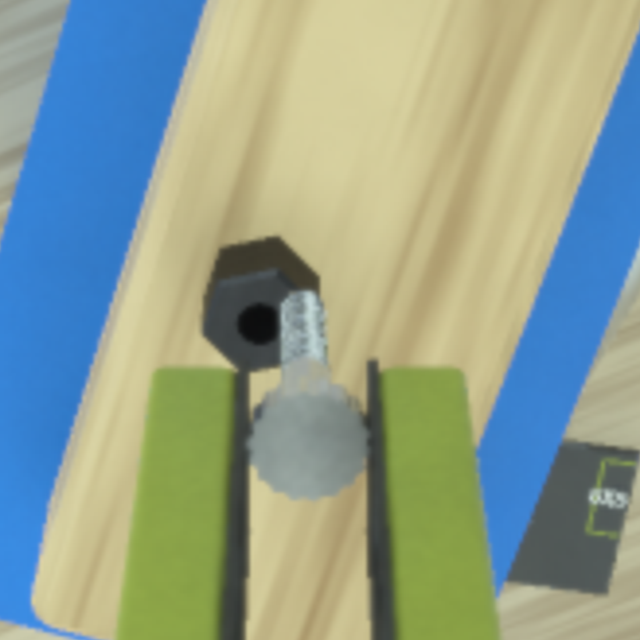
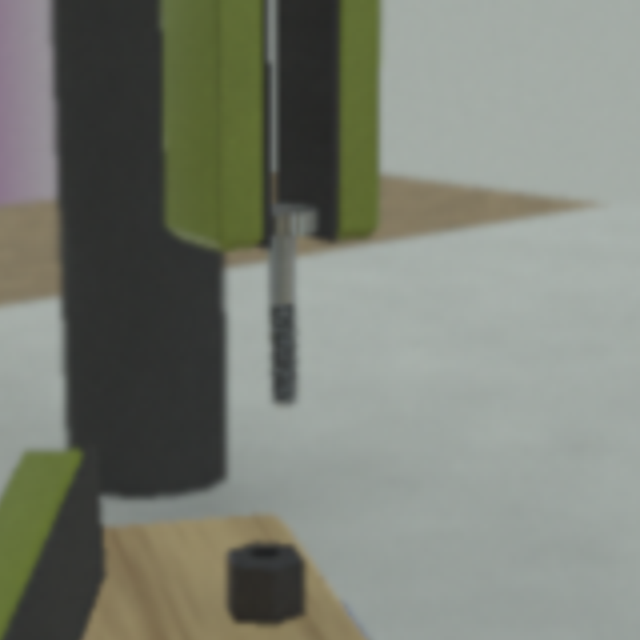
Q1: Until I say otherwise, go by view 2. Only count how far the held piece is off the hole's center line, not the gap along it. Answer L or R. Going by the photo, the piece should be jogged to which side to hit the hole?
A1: L
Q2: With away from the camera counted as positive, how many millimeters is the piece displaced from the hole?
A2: -10.2 mm
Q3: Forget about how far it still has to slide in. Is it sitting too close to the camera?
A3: Yes
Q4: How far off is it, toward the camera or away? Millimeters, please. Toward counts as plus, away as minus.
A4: +10.2 mm
